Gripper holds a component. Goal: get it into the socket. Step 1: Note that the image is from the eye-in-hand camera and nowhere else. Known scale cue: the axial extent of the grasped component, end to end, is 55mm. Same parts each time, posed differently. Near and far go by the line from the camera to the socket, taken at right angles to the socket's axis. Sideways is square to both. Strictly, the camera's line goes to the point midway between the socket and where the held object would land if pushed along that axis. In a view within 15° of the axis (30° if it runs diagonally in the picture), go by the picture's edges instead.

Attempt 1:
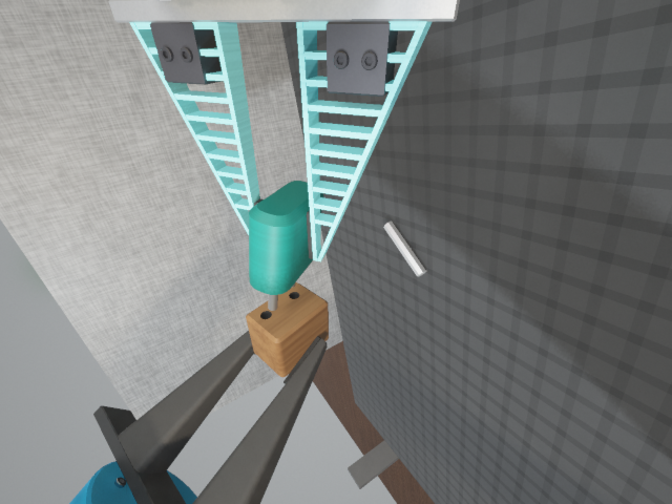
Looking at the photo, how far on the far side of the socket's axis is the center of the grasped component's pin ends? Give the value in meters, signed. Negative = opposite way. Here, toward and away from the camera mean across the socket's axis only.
-0.0015
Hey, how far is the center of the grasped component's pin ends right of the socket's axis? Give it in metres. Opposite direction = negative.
0.0015
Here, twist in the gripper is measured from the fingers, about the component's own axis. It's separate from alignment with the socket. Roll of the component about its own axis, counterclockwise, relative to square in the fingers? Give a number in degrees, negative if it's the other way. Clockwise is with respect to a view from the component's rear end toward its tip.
0.3
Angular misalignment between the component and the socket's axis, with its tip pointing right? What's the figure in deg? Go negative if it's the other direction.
-8.6
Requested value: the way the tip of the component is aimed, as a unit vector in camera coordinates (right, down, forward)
[-0.15, 0.81, 0.57]

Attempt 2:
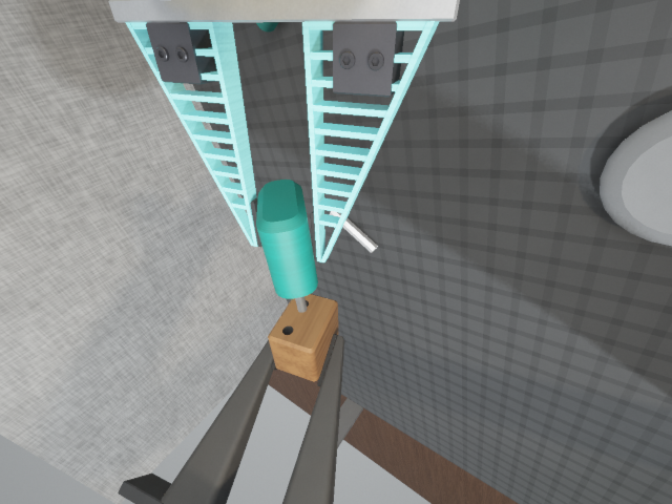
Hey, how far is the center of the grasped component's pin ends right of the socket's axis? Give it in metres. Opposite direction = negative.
0.0042
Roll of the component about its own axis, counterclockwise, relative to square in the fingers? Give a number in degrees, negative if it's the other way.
30.5
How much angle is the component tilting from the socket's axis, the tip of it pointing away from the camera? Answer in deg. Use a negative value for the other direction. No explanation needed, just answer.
-2.2
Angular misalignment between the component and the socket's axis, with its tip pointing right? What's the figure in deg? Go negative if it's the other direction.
3.2
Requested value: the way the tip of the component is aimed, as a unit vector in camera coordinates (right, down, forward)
[0.09, 0.79, 0.61]

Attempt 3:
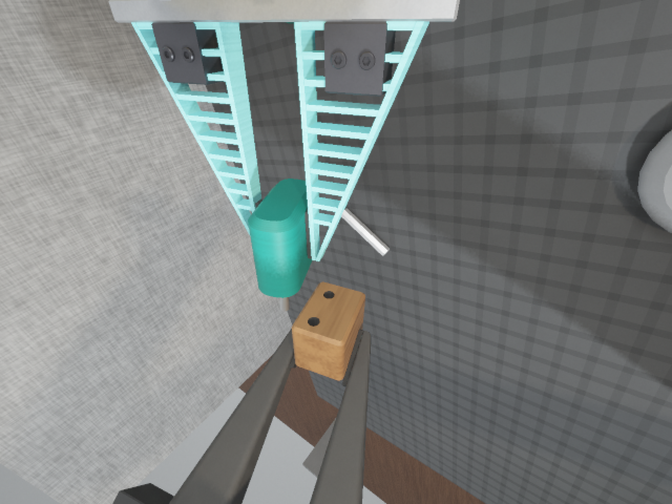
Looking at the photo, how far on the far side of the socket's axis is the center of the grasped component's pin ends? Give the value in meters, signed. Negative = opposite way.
0.0094
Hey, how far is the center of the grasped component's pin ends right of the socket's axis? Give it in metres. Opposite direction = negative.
-0.0148
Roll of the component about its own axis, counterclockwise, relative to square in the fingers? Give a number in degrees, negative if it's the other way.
9.3
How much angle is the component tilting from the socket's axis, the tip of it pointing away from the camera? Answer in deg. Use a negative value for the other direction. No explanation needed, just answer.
1.8
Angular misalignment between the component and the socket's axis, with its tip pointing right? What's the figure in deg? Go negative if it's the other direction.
-1.2
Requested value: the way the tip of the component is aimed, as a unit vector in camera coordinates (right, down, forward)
[-0.04, 0.78, 0.62]

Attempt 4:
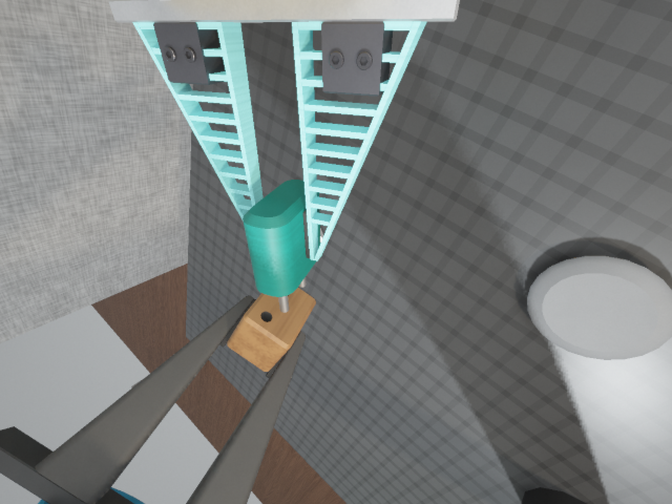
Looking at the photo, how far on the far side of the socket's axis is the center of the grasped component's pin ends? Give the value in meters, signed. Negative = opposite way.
0.0060
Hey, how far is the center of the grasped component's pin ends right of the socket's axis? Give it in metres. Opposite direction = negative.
0.0052
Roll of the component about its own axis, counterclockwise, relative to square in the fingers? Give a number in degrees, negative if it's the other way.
0.0
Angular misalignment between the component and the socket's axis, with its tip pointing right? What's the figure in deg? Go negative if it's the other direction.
30.3
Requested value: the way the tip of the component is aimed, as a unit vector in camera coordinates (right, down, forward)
[0.00, 0.81, 0.58]

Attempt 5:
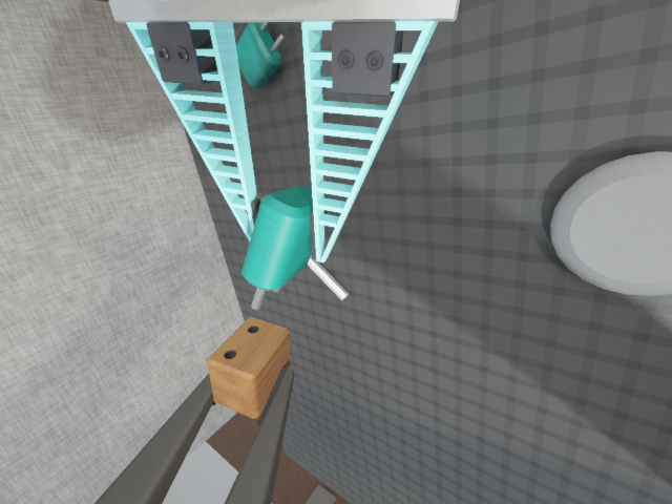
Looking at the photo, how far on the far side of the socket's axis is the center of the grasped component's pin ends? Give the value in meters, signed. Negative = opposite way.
0.0046
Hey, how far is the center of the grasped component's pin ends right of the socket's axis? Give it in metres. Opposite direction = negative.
0.0133
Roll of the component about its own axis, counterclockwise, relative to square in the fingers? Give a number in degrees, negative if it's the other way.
1.1
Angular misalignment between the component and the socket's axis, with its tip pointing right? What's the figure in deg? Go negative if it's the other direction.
-17.2
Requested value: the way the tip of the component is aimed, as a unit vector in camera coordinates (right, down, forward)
[-0.35, 0.84, 0.42]

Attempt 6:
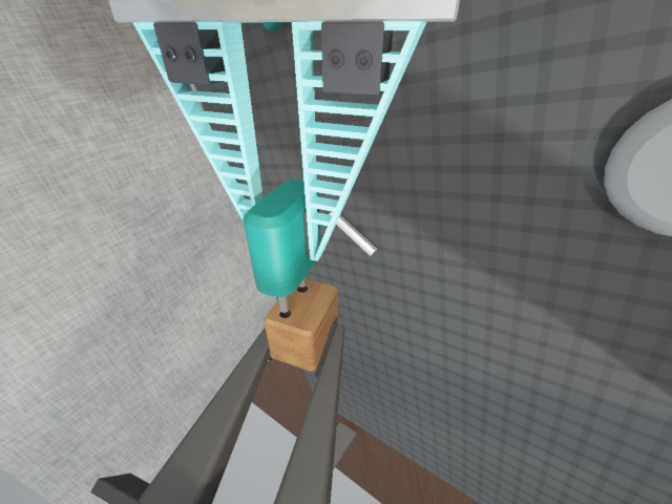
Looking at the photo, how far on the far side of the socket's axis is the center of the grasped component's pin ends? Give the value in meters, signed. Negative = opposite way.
0.0000
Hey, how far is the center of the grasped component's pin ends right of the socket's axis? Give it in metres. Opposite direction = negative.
0.0000
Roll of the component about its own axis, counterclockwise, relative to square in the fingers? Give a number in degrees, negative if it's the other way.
0.0
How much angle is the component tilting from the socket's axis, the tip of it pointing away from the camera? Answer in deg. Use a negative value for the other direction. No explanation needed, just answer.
0.0
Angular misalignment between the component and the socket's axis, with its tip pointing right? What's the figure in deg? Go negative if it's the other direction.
0.0
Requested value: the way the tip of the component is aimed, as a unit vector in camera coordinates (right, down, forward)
[0.00, 0.81, 0.58]

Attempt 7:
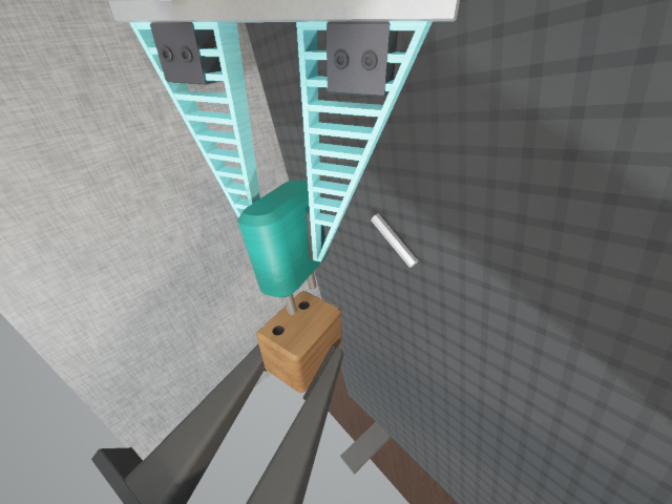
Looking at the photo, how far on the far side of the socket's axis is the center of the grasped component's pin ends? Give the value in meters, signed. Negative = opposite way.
0.0065
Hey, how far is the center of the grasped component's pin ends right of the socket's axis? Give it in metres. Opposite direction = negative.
0.0067
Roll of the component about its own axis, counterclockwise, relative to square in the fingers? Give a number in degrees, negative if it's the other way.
-5.9
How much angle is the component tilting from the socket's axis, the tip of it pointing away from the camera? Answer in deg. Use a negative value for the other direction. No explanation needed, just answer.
-5.6
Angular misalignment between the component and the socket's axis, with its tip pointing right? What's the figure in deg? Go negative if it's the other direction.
4.9
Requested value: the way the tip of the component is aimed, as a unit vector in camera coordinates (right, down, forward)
[0.12, 0.83, 0.54]

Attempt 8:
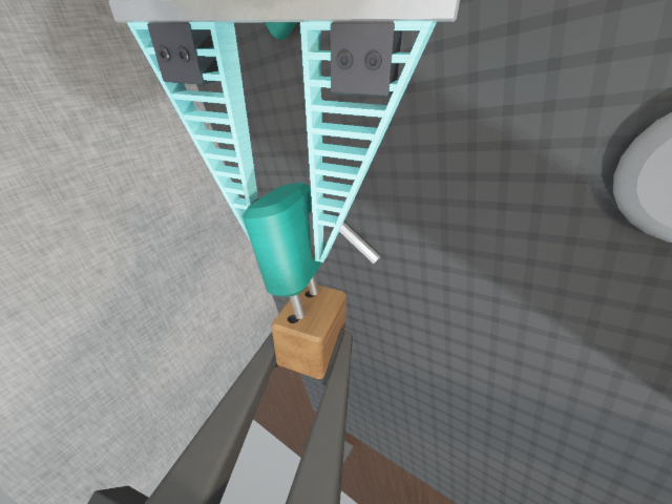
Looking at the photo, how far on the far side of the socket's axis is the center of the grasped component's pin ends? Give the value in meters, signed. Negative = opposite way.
-0.0025
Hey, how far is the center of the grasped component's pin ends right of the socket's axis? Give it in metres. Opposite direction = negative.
0.0029
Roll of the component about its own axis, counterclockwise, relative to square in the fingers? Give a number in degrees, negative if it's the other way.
4.8
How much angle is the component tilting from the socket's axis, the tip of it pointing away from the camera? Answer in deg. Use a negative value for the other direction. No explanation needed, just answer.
-10.5
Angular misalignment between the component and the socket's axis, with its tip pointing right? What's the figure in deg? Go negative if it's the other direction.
10.2
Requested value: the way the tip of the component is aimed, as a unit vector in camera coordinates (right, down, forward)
[0.19, 0.89, 0.41]
